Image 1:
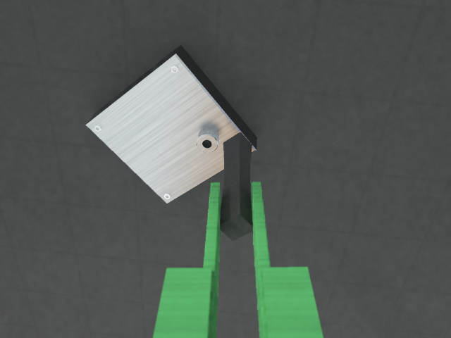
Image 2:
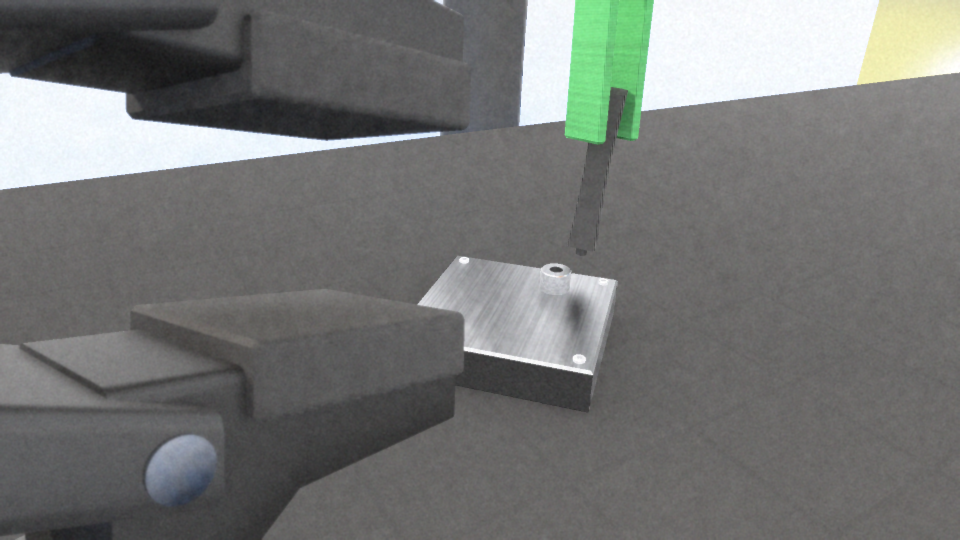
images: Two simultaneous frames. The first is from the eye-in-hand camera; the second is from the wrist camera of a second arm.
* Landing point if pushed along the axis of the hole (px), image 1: [237, 138]
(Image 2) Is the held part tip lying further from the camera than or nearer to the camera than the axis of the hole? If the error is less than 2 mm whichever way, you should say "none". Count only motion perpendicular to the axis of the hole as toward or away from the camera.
Further
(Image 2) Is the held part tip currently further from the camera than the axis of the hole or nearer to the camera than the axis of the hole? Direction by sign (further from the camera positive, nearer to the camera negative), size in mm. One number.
14.9
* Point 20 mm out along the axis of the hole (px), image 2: [560, 222]
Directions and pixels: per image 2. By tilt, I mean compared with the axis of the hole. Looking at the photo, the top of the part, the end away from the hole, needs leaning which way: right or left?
left
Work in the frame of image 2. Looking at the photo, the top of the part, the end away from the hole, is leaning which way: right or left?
right
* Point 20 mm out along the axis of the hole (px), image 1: [202, 163]
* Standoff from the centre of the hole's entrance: 1.2 mm
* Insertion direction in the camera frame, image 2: [-0.03, 0.90, 0.44]
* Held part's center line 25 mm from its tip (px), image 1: [237, 167]
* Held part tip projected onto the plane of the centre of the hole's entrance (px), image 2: [580, 256]
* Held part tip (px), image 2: [580, 253]
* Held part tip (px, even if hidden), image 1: [237, 139]
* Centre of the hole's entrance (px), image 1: [207, 144]
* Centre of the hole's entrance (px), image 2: [556, 269]
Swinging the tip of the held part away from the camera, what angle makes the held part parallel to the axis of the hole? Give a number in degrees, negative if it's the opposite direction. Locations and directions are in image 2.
-0.8
